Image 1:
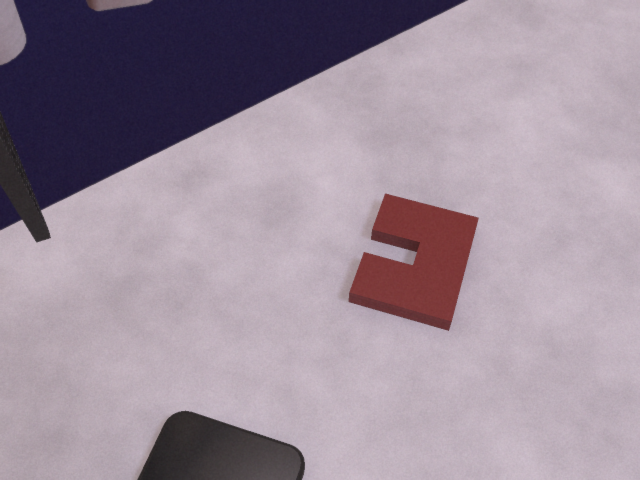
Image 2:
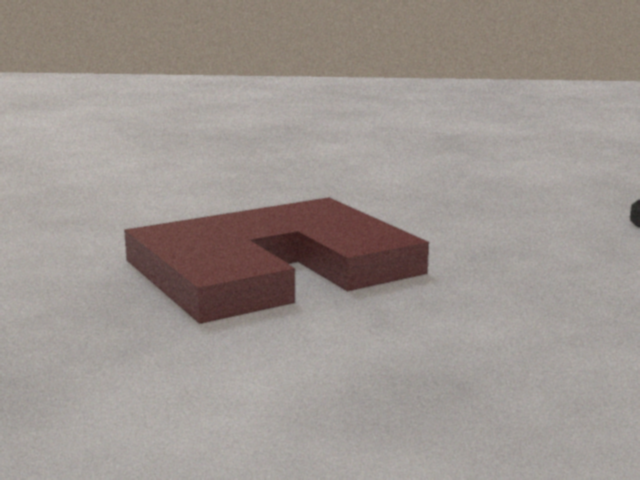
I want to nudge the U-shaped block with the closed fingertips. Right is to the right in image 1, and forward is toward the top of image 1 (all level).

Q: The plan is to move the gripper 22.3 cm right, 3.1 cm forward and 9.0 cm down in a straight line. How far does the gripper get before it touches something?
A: About 19.8 cm
